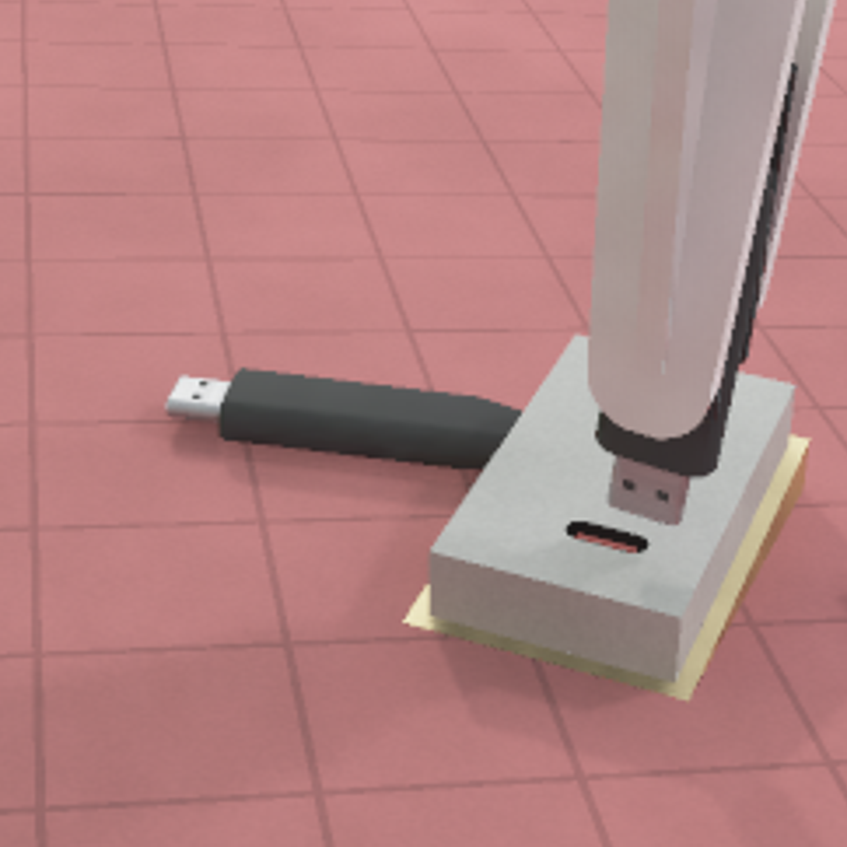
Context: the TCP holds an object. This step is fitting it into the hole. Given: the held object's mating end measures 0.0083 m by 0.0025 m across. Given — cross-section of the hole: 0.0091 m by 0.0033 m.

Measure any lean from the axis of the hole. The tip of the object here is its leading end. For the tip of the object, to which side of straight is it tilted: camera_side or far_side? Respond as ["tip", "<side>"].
["tip", "camera_side"]
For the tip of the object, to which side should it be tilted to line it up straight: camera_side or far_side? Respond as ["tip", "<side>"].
["tip", "far_side"]
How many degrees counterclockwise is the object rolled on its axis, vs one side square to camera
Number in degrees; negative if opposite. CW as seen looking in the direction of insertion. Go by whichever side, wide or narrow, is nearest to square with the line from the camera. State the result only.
-11
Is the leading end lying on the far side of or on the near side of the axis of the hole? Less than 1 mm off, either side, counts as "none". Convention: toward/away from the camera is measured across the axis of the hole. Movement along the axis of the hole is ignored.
none
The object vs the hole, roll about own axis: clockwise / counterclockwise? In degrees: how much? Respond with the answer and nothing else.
0°
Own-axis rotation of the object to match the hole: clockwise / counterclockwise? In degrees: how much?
0°
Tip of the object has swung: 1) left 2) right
1
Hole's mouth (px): (606, 536)
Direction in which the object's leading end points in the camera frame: [-0.15, 0.90, 0.41]
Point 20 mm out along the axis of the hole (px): (617, 379)
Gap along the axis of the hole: 3 mm
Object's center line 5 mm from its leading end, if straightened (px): (646, 473)
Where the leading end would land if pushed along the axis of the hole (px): (641, 537)
